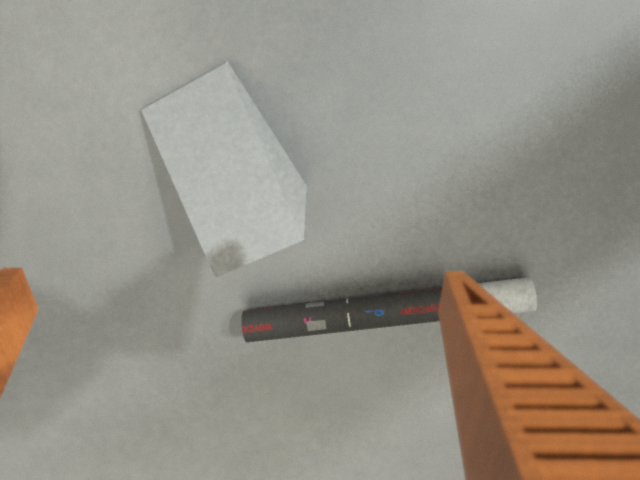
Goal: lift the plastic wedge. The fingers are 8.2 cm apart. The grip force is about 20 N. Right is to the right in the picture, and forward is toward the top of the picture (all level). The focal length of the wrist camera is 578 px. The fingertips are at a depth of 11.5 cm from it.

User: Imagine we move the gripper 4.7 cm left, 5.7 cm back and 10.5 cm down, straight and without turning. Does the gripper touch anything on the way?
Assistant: Yes.
